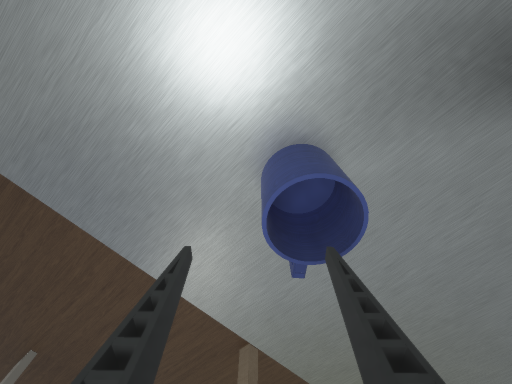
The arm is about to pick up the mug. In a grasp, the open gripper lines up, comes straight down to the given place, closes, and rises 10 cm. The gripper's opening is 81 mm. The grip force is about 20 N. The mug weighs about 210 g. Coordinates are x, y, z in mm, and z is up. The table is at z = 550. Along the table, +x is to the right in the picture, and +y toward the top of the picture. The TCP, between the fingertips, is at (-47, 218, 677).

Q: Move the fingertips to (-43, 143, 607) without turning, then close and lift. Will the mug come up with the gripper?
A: No.

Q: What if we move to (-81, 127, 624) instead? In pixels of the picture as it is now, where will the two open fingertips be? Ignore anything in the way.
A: (179, 295) and (265, 295)

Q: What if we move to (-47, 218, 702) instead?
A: (180, 283) and (337, 284)
